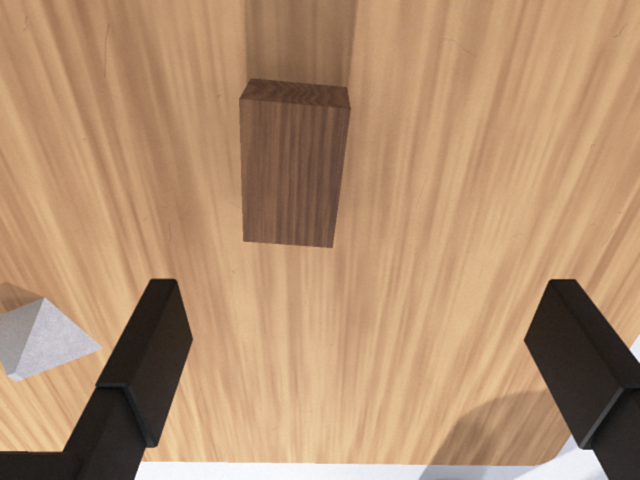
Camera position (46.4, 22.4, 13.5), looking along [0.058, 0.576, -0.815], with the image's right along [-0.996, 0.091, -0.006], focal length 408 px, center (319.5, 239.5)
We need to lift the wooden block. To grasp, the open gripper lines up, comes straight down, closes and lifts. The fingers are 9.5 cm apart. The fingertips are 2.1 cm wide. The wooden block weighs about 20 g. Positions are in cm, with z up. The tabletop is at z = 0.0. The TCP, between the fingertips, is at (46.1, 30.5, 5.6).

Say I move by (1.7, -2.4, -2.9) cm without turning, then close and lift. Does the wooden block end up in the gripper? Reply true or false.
false

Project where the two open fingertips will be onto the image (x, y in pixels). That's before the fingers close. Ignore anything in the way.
(134, 186) and (451, 186)

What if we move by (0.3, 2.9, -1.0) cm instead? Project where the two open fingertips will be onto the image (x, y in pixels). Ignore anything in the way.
(210, 351) and (494, 352)

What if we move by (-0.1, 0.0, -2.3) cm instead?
(208, 258) and (505, 258)

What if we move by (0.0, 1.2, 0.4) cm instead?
(194, 349) and (531, 350)

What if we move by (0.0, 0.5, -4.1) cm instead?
(220, 239) and (484, 239)
